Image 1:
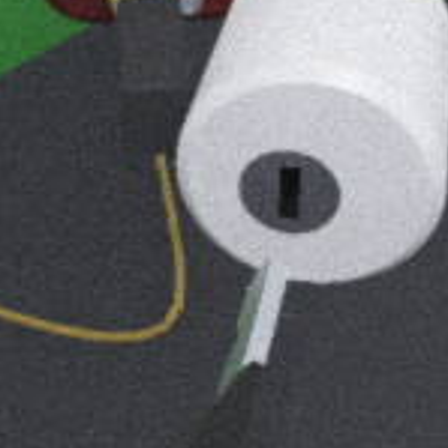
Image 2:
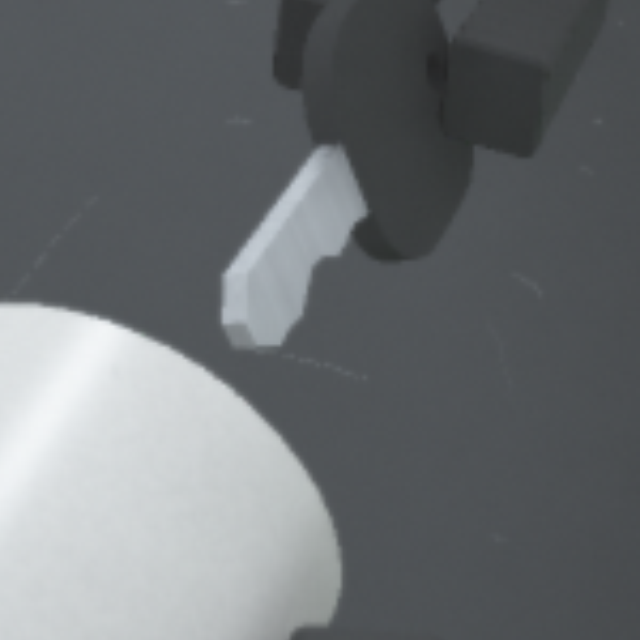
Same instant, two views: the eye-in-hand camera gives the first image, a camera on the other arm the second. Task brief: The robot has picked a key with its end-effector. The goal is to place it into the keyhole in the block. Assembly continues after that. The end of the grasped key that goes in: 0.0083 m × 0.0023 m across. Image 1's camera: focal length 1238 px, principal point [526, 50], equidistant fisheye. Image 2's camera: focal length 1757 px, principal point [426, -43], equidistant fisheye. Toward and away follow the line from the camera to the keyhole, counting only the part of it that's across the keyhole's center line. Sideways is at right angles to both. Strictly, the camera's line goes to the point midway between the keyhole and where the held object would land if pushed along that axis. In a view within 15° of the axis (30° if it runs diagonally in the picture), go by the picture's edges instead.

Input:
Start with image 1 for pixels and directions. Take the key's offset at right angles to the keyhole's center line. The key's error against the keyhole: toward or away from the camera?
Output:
Toward
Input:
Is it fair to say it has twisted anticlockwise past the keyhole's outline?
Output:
No
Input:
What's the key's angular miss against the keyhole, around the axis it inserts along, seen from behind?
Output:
27 degrees clockwise
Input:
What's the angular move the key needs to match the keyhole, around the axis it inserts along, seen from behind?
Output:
27 degrees counterclockwise
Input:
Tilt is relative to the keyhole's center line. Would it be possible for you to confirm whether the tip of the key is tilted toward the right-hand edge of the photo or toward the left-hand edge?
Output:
It is tilted toward the right-hand edge.
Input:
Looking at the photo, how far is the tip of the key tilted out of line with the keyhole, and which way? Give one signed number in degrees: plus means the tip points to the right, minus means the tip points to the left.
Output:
2°
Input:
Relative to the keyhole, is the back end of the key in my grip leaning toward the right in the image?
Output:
No
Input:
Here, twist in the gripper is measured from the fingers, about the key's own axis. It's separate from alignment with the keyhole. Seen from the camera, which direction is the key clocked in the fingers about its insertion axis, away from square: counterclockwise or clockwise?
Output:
clockwise
